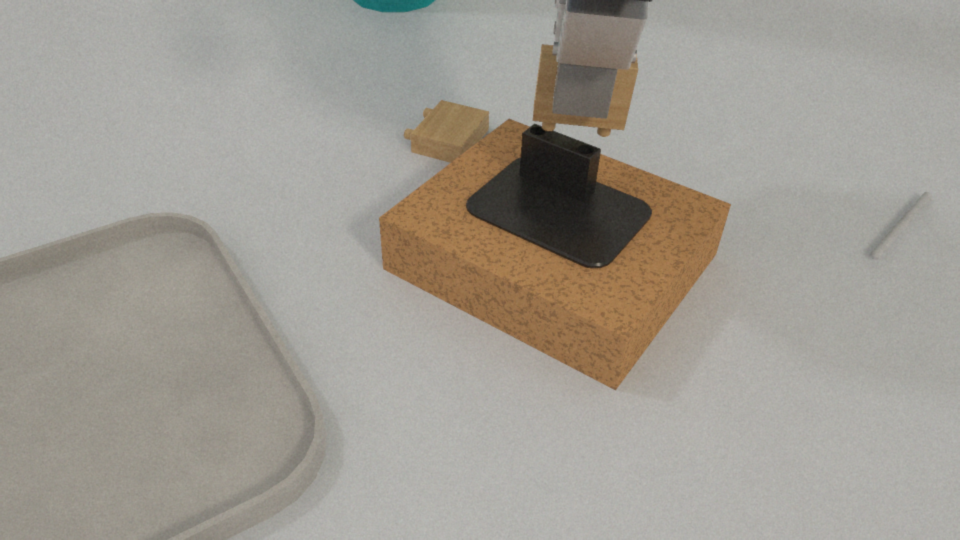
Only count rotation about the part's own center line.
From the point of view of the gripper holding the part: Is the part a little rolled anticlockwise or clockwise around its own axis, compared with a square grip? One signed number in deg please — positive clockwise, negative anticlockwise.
0
